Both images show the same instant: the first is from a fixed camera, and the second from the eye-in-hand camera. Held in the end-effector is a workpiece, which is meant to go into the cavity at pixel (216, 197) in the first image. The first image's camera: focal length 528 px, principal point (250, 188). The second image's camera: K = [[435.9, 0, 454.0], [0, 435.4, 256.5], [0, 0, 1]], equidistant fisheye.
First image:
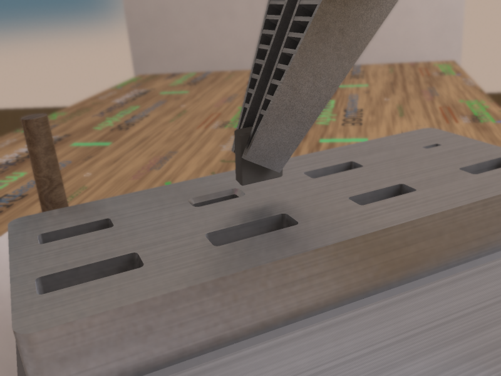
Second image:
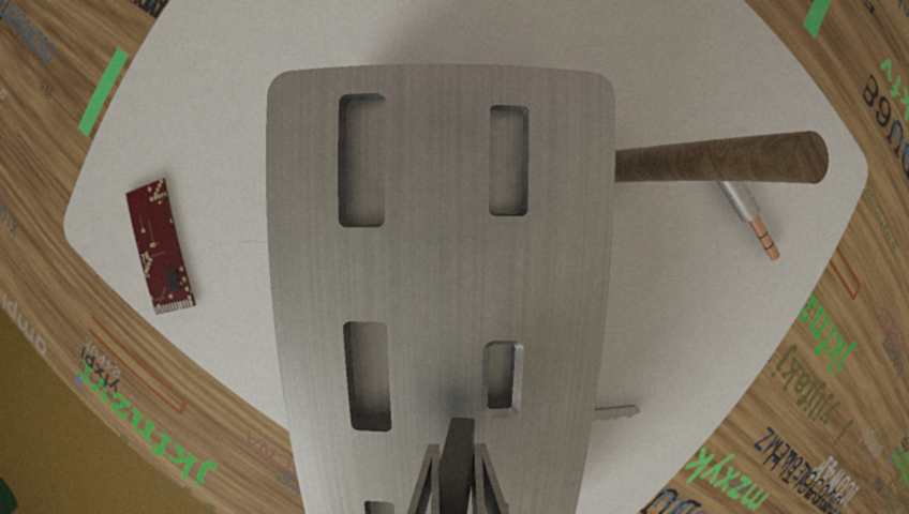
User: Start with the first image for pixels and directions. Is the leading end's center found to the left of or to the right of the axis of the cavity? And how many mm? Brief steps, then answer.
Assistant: Leading end at (259, 178), cavity at (216, 197)
Gap along the axis ≈ 7.5 mm
Pushed straight in, it lands at (260, 197)
Its miss has a component of 43.9 px right
Scale that way ≈ 2.57 px/mm
Offset = 43.9 / 2.57 = 17.1 mm
So: right, 17.1 mm
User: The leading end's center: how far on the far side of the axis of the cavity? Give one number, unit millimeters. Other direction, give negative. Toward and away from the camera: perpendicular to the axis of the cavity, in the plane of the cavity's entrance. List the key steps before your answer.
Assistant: The first image: leading end at (259, 178), cavity at (216, 197)
The second image: leading end at (462, 446), cavity at (502, 381)
Let g be the gap along the axis, d the offset away from the first image's camera, and s the offset to the right in the first image
s ≈ 17.1 mm
In the first image it looks 5.2 mm out along the axis: 0.93 g + 0.37 d - 0.02 s = 5.2
In the second image it looks -13.5 mm across the axis (right is positive): 0.8 d - 0.6 s = -13.5
Solving: g = 7.6 mm, d = -4.0 mm
So: -4.0
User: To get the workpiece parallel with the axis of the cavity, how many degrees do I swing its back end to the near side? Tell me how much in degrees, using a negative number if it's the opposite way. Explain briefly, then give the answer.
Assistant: Leading end at (259, 178)
10 mm back along its center line: (259, 154)
If it were straight, that would be at (257, 153)
The difference has a component of 1.1 px to the near side
At about 0.83 px/mm, that's 1.1 / 0.83 = 1.3 mm
Its back end leans asin(1.3 / 10) = 7° that way, so its leading end points to the far side
So: -7
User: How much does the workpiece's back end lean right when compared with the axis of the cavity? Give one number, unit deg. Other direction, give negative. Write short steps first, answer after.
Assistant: Leading end at (259, 178)
10 mm back along its center line: (259, 154)
If it were straight, that would be at (257, 153)
The difference has a component of 1.4 px right
At about 2.68 px/mm, that's 1.4 / 2.68 = 0.5 mm
Its back end leans asin(0.5 / 10) = 3° that way, so its leading end points left
So: 3
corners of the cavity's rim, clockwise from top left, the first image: (191, 199), (234, 189), (241, 194), (197, 205)
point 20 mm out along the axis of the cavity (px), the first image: (211, 148)
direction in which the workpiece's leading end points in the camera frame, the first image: [0.02, 0.88, 0.48]
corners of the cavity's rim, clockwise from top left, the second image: (490, 347), (516, 347), (512, 411), (487, 412)
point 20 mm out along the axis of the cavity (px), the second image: (513, 422)
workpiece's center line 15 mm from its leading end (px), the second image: (455, 483)
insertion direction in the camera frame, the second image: [-0.02, -0.17, 0.99]
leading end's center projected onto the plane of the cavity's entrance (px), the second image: (461, 430)
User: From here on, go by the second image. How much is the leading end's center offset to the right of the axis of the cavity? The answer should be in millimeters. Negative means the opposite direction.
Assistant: -12.0
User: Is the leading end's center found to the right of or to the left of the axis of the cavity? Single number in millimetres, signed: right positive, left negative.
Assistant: -12.0
